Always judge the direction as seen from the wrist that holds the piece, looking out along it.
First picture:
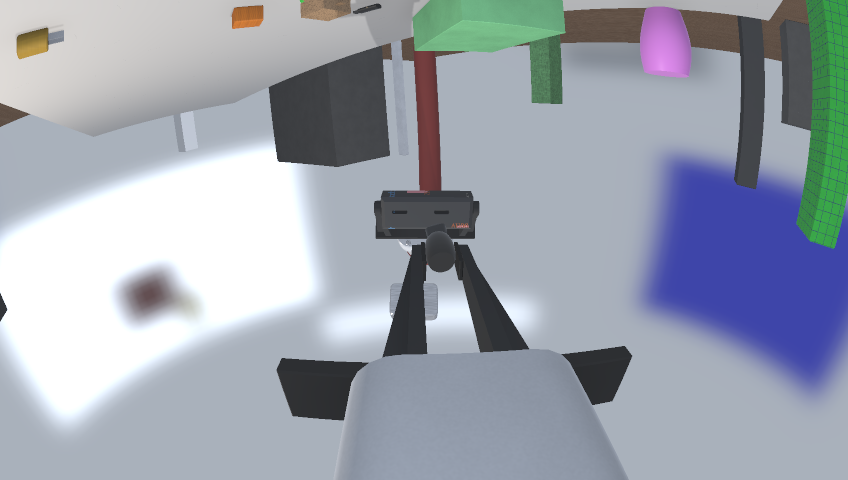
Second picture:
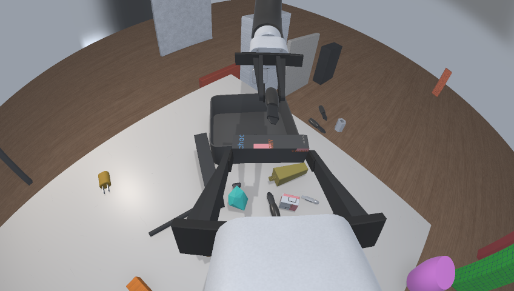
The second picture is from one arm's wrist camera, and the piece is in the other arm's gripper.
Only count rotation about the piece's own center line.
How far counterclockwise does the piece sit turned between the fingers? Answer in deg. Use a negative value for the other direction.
+16
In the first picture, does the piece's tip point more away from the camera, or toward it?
away
